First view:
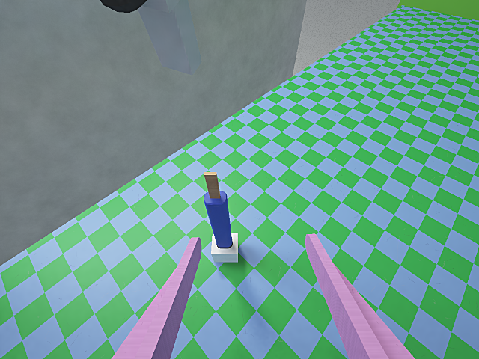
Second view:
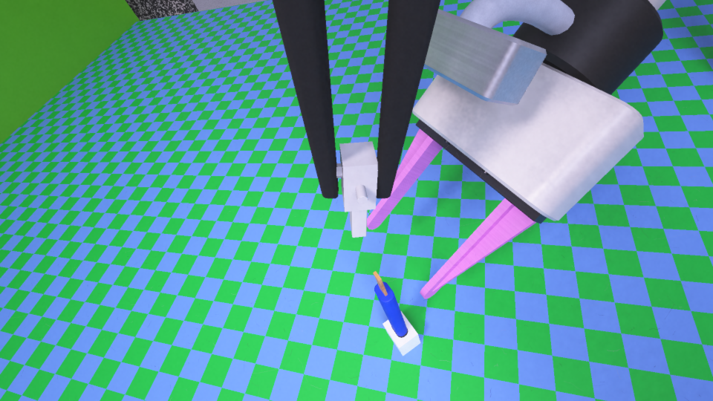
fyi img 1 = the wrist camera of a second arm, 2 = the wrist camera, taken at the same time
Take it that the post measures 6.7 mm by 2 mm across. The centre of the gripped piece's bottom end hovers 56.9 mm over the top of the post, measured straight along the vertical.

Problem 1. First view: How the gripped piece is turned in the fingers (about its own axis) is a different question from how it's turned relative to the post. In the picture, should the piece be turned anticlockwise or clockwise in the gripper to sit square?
clockwise

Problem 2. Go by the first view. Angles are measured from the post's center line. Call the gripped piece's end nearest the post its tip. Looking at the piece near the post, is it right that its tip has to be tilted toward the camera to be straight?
Yes

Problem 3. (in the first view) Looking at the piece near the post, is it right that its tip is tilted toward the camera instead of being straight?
No

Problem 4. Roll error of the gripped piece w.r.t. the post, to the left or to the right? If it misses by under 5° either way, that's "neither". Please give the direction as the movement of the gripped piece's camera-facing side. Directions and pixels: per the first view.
left

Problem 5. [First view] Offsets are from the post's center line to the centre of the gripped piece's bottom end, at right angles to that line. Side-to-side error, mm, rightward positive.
-2 mm

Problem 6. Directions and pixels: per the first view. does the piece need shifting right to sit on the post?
yes

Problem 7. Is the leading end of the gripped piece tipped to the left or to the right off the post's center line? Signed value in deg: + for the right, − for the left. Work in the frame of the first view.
+4.7
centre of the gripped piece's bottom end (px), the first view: [182, 64]
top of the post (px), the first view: [210, 173]
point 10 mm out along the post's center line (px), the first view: [207, 161]
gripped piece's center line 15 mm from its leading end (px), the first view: [165, 12]
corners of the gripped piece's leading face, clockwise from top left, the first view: [171, 52], [202, 61], [192, 76], [161, 66]
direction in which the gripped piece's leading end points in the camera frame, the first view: [0.04, 0.37, 0.93]
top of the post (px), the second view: [377, 276]
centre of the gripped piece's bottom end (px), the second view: [357, 227]
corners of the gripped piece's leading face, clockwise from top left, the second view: [349, 219], [363, 218], [366, 236], [352, 238]
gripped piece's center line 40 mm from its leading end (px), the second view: [358, 162]
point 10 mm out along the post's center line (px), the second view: [374, 268]
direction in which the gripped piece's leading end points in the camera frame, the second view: [0.00, 0.69, 0.72]
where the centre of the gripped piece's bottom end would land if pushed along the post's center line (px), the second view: [379, 278]
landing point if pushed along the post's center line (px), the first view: [206, 173]
